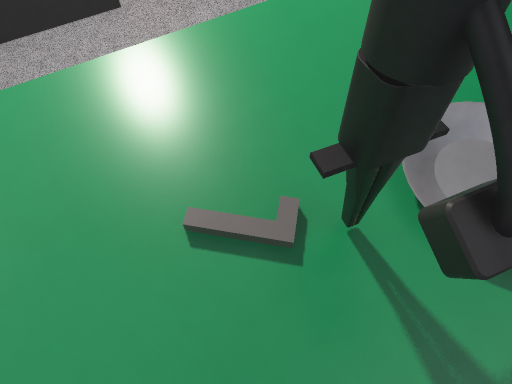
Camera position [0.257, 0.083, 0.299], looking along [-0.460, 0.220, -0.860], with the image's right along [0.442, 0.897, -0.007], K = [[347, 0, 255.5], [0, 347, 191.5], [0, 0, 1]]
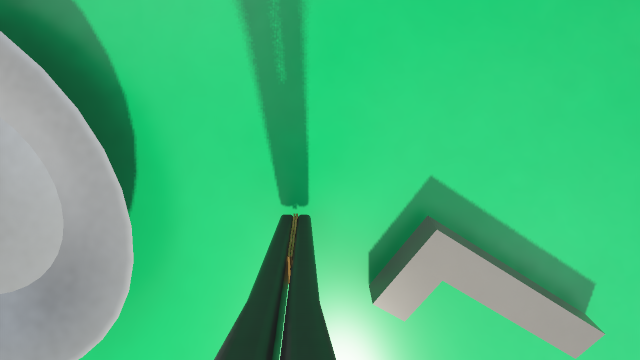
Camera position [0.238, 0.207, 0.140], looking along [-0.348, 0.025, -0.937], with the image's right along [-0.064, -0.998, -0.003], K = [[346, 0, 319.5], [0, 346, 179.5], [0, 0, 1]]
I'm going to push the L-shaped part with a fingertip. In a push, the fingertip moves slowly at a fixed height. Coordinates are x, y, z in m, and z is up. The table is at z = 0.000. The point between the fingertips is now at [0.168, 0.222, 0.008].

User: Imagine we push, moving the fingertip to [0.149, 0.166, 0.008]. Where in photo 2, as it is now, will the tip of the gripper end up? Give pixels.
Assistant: [424, 256]

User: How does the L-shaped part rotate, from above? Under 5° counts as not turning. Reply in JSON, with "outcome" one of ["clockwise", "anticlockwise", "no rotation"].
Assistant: {"outcome": "no rotation"}
